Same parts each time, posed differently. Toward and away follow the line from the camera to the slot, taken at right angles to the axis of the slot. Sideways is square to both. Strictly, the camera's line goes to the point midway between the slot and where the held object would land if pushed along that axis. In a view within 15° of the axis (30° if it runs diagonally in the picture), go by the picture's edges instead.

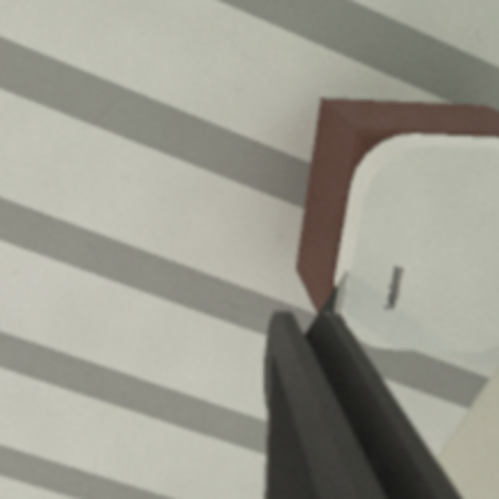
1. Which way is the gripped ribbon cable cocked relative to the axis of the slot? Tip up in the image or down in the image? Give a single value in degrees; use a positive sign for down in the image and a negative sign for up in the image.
3

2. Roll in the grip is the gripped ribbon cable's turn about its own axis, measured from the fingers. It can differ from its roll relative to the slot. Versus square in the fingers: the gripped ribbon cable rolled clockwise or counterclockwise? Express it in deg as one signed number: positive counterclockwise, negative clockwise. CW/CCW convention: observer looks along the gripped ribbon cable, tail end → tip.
0

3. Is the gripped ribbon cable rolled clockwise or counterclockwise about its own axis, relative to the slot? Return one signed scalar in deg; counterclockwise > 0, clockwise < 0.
0
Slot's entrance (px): (395, 288)

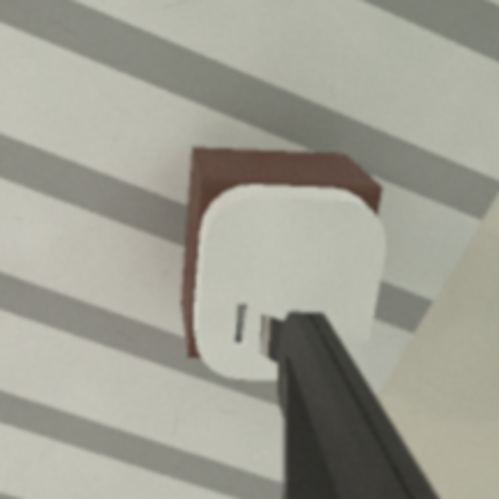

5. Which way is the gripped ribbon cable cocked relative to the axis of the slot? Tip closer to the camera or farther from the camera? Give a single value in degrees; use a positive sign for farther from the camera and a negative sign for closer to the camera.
19

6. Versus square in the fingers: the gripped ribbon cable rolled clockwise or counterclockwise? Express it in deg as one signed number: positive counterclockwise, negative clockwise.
0

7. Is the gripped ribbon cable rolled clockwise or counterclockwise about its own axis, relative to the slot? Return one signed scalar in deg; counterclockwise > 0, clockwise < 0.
0
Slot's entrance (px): (240, 324)

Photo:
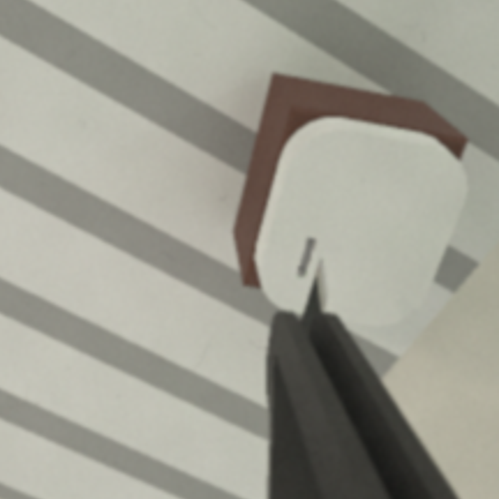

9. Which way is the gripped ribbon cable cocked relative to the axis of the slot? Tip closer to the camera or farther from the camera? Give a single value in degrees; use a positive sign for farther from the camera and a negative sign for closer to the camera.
10

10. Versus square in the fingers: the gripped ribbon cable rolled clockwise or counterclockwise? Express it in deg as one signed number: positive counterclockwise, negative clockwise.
16

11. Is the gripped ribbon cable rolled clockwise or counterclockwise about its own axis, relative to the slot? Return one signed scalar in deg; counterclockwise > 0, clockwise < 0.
24
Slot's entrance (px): (306, 258)

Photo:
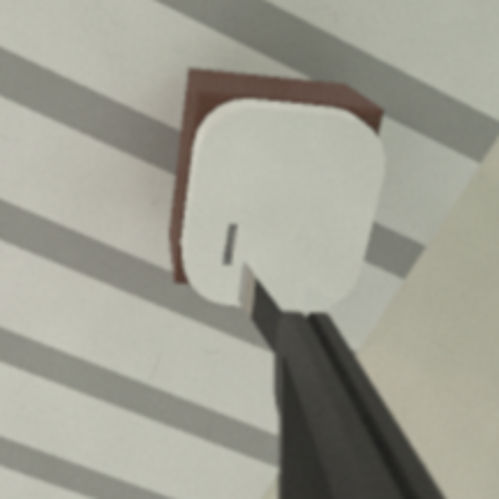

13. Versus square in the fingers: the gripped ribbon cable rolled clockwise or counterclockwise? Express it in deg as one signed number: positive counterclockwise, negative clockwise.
-1

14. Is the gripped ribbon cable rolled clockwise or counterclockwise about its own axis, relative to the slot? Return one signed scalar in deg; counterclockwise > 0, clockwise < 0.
2
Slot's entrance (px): (230, 245)

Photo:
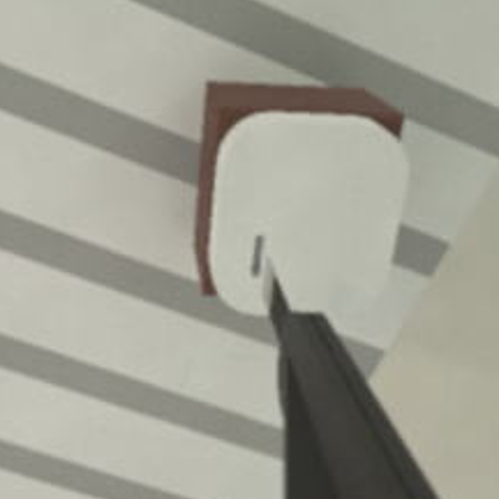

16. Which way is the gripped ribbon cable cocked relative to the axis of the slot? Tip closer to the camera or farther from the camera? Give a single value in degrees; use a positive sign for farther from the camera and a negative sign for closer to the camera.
0

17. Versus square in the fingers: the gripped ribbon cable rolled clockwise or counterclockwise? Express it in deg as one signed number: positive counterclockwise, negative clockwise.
0

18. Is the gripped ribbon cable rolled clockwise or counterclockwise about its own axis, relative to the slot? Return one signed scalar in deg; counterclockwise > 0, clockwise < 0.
0
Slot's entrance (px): (258, 257)

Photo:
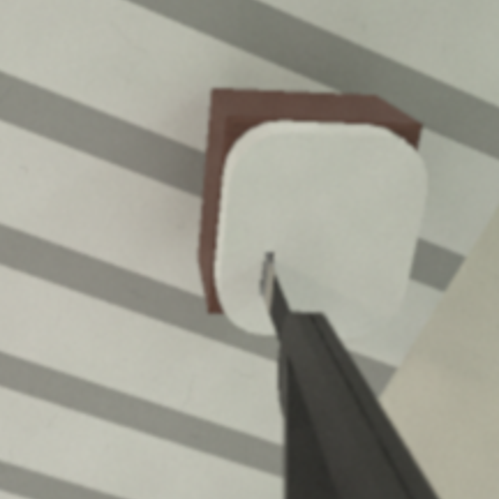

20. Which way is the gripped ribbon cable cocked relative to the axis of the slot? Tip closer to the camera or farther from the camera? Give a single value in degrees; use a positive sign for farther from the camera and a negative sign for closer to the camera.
0

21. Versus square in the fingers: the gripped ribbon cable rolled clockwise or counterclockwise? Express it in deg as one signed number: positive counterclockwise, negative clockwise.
0

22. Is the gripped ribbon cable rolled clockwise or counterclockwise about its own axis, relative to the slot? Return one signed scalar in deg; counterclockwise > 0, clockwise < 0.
0
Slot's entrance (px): (267, 274)

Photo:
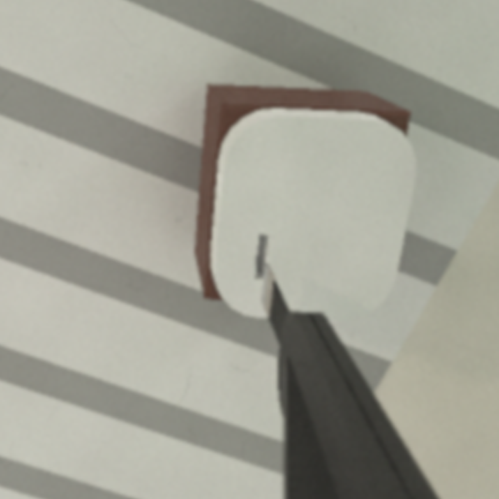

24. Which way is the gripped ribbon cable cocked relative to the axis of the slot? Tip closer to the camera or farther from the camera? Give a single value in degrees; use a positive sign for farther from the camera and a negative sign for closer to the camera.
0

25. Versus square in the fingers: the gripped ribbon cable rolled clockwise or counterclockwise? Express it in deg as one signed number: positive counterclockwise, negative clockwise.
0

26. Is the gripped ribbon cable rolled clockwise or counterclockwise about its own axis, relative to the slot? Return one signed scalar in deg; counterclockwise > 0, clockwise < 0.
0
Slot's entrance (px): (261, 257)
